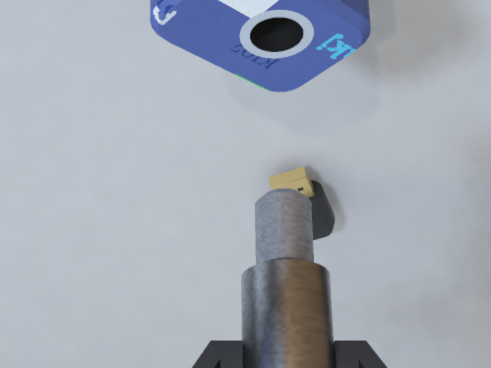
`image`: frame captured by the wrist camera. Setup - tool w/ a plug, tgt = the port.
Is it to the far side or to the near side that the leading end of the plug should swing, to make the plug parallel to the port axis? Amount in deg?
3° to the near side
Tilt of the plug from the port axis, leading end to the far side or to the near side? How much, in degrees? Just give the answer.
3° to the far side
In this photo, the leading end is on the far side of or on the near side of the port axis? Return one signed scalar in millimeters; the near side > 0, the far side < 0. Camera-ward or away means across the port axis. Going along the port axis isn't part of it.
-0.1
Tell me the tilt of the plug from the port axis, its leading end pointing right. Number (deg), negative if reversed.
0
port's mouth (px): [276, 35]
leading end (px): [282, 198]
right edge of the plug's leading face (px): [302, 197]
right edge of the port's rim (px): [303, 33]
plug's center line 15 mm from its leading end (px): [285, 283]
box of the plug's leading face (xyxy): [263, 188, 302, 207]
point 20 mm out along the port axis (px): [280, 136]
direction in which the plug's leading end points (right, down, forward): [0.00, -0.94, 0.33]
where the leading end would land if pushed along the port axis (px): [276, 35]
